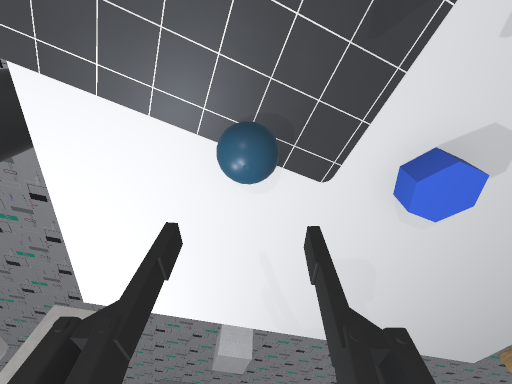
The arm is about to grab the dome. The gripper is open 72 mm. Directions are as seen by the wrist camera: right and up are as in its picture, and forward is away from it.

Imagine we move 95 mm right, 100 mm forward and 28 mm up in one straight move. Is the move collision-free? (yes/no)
yes

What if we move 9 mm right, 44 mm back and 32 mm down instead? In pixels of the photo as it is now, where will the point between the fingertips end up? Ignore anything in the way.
(260, 341)

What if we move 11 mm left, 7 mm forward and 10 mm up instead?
(224, 216)
